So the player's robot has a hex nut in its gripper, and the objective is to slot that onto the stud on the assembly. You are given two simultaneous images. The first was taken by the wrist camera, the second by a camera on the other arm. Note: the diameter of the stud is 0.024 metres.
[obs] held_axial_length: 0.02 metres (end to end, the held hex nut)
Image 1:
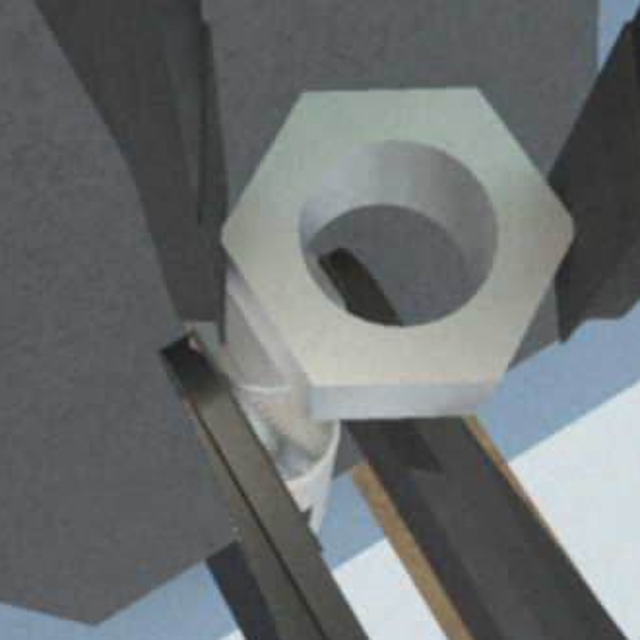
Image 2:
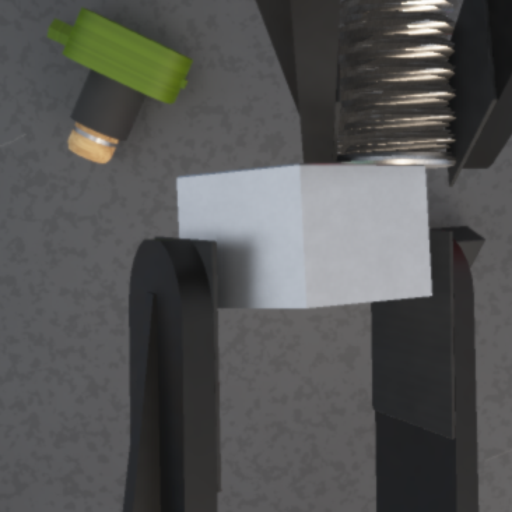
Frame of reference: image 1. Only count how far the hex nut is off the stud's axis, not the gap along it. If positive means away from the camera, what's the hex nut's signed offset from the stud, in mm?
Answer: +5.6 mm
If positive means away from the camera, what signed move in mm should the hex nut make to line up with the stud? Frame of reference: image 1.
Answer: -5.6 mm
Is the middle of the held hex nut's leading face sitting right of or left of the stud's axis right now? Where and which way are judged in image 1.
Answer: right
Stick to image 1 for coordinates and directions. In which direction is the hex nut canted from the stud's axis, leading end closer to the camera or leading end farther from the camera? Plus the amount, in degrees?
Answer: 3 deg farther
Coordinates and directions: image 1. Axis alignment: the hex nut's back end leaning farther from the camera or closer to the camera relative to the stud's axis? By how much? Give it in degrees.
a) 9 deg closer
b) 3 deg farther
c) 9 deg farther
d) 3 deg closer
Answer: d
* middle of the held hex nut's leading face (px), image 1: (383, 284)
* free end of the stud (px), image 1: (269, 314)
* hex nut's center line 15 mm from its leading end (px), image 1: (394, 247)
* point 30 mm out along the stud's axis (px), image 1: (266, 222)
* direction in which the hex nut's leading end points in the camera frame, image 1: [0.00, 0.25, 0.97]
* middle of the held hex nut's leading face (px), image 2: (302, 176)
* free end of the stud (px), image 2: (392, 167)
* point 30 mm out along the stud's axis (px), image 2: (394, 336)
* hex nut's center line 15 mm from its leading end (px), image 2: (306, 264)
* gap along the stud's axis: 1.5 mm
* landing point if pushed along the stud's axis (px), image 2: (301, 167)
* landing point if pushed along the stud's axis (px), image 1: (382, 289)
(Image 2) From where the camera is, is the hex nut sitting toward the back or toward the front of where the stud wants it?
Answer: front
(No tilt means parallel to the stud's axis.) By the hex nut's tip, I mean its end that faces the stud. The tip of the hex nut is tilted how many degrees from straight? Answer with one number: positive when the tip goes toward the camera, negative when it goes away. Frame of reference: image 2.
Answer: -3°
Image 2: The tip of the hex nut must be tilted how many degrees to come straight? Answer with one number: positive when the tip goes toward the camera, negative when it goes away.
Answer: +3°
